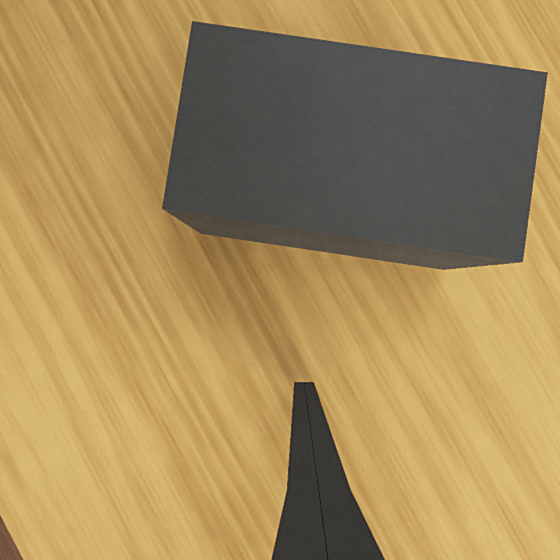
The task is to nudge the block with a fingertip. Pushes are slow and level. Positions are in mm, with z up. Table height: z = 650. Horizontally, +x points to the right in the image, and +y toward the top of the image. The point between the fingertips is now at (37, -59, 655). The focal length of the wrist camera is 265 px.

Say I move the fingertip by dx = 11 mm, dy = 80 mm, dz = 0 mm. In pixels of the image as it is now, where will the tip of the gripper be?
(327, 213)

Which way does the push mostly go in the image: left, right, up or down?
up

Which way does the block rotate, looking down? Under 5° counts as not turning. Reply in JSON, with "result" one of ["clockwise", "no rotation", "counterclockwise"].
{"result": "no rotation"}
